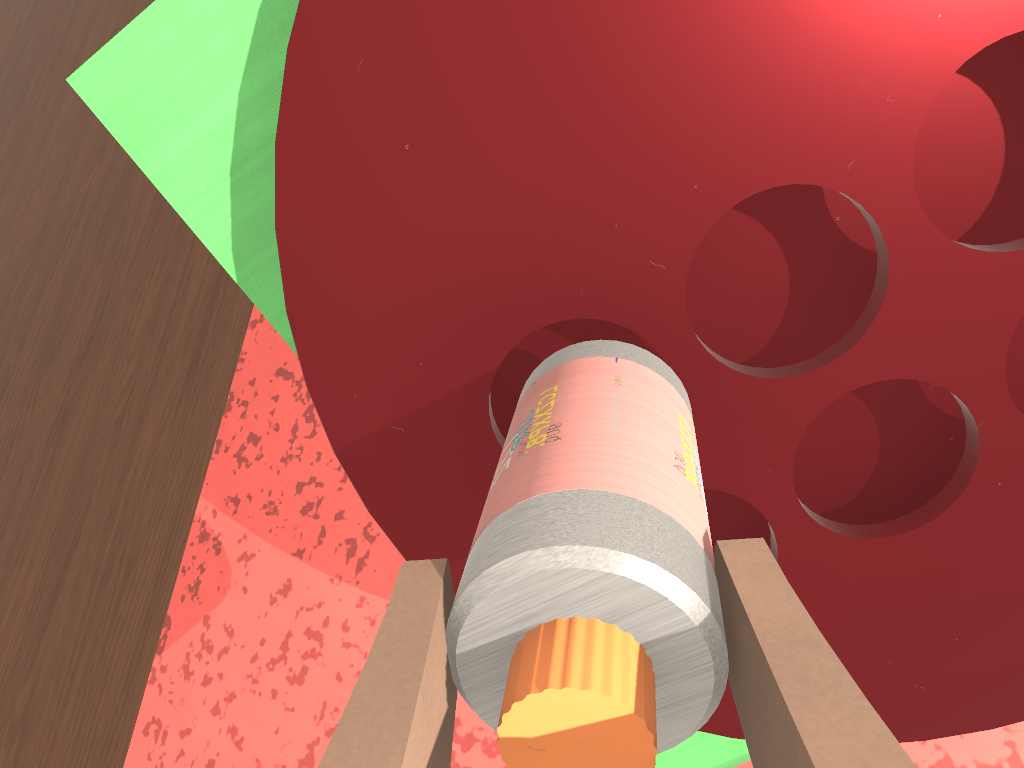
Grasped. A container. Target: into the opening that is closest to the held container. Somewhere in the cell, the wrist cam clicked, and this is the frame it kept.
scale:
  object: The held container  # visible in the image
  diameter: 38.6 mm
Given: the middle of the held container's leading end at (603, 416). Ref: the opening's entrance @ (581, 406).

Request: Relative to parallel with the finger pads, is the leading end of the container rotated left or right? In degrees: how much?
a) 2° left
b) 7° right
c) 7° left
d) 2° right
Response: b

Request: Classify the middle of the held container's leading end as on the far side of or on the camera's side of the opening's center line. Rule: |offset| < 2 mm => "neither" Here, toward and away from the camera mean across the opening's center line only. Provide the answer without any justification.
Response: neither

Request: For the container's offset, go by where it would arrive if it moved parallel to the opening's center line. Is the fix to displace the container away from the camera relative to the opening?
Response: Yes

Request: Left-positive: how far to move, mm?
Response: 5 mm

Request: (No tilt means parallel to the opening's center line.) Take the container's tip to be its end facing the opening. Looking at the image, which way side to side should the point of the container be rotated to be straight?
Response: Left

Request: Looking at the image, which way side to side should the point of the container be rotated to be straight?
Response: Left
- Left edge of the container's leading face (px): (528, 424)
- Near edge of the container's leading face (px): (592, 345)
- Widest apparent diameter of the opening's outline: 186 px
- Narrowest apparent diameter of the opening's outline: 167 px
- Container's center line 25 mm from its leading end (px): (598, 474)
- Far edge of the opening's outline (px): (594, 485)
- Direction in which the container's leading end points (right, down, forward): [0.15, -0.41, 0.90]
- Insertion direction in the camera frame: [0.03, -0.40, 0.92]
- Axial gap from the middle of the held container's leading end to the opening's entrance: 9 mm
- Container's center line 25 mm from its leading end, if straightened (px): (614, 473)
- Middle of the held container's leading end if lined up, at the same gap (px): (583, 424)
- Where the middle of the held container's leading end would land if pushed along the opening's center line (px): (600, 399)
